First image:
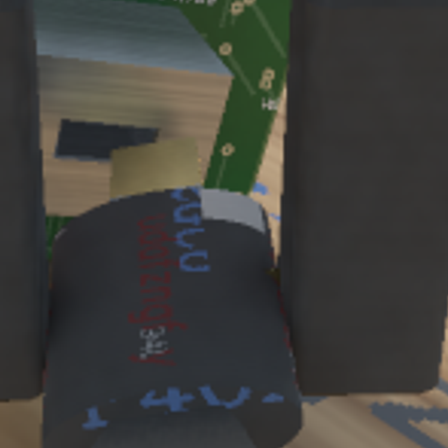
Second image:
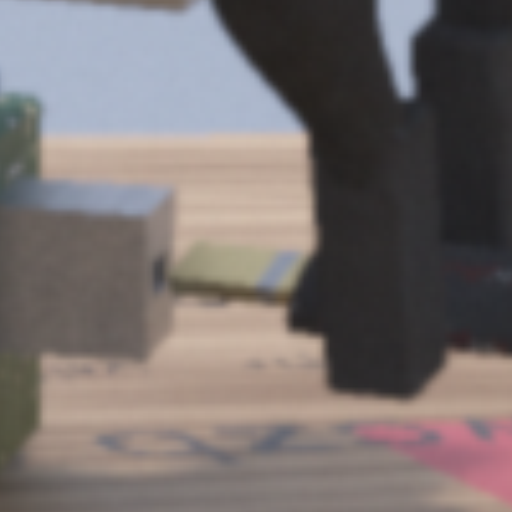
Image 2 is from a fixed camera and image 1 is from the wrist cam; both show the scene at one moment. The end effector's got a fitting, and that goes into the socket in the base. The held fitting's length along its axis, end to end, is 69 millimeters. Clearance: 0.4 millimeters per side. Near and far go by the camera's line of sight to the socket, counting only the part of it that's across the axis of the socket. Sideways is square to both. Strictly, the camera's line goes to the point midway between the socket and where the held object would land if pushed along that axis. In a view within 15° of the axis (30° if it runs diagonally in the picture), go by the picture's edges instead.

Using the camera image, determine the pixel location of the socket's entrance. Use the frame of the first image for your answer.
(106, 143)

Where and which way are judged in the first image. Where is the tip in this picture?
(155, 153)

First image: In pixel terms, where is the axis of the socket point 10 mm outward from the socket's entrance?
(145, 209)

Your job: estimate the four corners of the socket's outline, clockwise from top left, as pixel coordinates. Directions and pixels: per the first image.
(63, 122), (156, 130), (147, 163), (56, 156)

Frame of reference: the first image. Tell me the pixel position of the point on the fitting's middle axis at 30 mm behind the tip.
(168, 383)

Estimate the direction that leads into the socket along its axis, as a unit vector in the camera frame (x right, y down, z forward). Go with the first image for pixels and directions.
[-0.29, -0.56, 0.77]

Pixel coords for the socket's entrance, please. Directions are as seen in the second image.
(160, 273)

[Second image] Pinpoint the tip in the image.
(182, 267)

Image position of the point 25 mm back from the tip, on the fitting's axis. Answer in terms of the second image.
(453, 298)

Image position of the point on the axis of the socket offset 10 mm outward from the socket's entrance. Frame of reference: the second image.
(277, 281)

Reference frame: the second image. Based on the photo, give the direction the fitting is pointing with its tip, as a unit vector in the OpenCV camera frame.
[-0.97, -0.14, 0.22]

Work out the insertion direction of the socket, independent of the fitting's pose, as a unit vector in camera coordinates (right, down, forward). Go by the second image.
[-1.00, -0.06, -0.04]

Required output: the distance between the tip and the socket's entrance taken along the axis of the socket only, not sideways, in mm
1.4 mm

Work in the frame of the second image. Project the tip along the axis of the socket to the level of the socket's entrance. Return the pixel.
(166, 266)

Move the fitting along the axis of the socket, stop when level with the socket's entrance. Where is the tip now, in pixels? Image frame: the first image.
(149, 145)

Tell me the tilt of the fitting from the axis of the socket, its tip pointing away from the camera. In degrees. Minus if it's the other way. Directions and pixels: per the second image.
15.7

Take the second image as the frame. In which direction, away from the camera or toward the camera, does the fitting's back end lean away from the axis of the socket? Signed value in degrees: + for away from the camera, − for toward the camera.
-15.7

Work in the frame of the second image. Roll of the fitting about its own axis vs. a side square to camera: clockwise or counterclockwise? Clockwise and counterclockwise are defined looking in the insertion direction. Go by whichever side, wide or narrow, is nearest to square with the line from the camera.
counterclockwise

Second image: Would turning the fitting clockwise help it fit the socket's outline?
Yes.

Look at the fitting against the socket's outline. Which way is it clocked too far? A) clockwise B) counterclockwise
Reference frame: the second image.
B

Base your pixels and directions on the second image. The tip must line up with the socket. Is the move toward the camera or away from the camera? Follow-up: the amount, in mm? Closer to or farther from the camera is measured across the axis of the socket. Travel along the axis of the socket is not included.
toward, 3.3 mm

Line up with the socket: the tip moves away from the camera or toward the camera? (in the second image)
toward

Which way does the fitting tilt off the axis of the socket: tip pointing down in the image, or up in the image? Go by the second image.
up

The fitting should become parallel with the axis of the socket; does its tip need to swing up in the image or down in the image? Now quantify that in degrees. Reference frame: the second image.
down, 2.5°

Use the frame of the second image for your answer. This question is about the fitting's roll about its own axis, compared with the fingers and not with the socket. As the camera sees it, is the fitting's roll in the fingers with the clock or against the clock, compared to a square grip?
against the clock

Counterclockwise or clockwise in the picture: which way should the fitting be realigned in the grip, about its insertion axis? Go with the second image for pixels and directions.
clockwise
